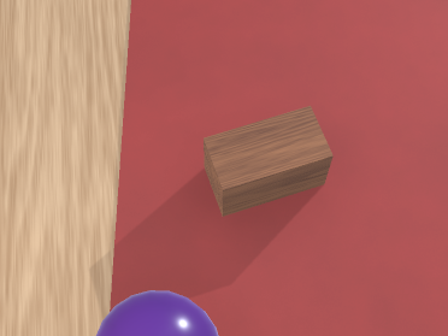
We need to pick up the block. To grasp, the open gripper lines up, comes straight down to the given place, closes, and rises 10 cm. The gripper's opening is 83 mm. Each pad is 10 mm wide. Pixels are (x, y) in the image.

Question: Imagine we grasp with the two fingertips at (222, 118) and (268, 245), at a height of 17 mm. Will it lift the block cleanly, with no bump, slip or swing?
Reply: Yes
